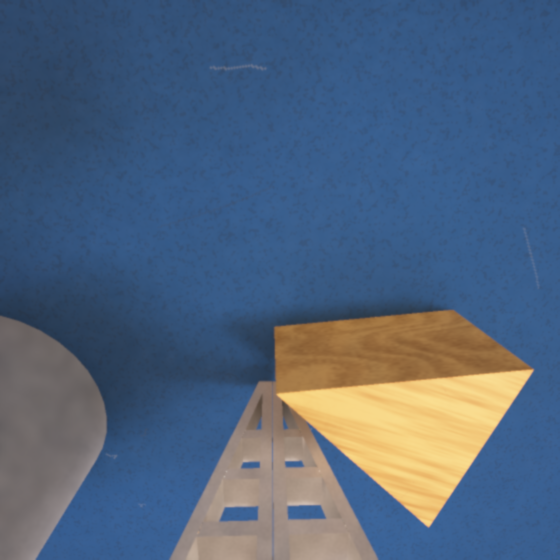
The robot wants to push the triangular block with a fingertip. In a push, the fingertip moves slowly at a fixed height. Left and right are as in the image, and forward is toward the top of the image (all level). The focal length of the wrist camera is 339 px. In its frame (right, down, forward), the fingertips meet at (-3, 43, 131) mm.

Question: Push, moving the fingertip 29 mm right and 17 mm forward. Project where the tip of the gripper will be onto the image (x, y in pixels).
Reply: (348, 351)

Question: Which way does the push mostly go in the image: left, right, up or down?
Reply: right

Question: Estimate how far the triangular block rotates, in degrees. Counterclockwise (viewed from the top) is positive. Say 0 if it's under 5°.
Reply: -35
